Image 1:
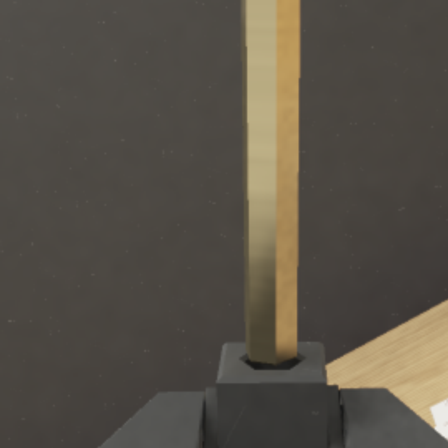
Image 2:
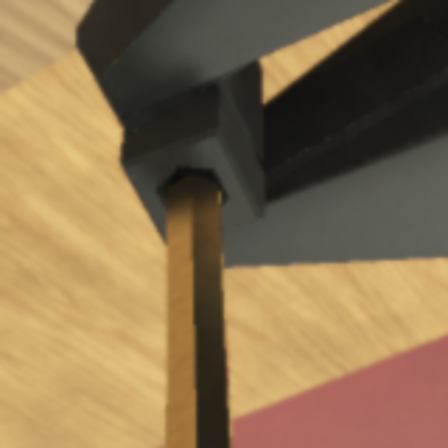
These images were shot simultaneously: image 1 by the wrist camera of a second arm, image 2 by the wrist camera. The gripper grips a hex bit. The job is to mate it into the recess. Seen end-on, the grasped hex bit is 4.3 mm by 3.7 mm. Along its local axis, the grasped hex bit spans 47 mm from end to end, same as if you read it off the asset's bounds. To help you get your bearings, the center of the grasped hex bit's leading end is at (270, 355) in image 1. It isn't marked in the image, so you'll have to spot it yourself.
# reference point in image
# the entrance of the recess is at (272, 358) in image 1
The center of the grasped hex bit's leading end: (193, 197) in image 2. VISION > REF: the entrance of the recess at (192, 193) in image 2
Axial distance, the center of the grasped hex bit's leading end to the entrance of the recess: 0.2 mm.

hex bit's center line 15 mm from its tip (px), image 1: (270, 170)
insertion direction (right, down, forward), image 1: [0.02, 0.95, 0.31]
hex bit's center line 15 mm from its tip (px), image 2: (196, 325)
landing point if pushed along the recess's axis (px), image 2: (193, 195)
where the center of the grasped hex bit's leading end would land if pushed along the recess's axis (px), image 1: (270, 358)
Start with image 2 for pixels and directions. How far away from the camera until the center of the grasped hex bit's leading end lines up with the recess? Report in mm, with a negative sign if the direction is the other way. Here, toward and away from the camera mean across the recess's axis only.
-0.1
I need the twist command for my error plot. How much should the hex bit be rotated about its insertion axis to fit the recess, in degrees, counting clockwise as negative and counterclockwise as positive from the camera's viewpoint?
17.9°
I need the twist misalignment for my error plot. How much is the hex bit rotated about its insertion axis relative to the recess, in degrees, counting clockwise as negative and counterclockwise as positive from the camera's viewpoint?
-17.9°
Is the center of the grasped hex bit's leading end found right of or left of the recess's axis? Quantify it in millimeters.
0.1 mm right
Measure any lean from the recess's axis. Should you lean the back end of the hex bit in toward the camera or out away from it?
away
